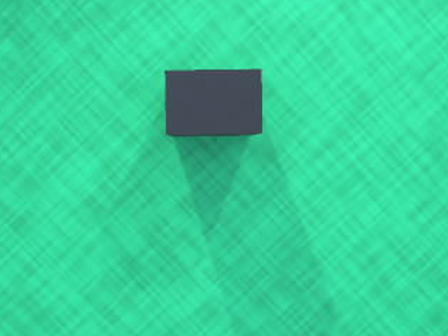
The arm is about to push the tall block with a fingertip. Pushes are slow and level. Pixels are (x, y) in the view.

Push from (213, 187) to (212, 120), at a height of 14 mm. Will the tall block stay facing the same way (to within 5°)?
Yes.
